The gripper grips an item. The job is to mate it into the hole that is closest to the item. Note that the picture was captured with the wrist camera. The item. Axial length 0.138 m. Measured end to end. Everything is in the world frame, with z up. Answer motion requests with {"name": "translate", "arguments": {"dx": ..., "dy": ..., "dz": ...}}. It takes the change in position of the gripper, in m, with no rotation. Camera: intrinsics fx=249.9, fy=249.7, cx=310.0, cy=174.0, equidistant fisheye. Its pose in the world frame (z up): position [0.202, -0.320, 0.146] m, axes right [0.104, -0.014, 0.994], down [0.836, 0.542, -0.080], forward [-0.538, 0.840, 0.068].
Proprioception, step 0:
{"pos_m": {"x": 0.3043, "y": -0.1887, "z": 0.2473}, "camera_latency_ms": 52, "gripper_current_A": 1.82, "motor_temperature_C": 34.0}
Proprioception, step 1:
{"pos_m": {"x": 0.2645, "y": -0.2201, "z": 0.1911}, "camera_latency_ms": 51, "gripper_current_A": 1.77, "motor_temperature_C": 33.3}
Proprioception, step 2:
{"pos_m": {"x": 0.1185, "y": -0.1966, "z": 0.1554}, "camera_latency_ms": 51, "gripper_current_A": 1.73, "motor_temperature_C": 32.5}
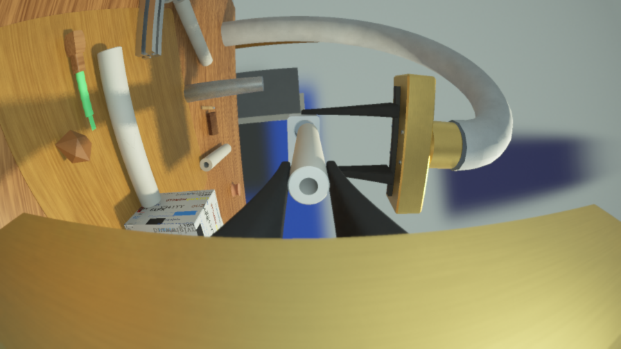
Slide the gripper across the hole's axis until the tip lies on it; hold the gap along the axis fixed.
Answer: {"name": "translate", "arguments": {"dx": -0.0009, "dy": -0.0011, "dz": -0.0026}}
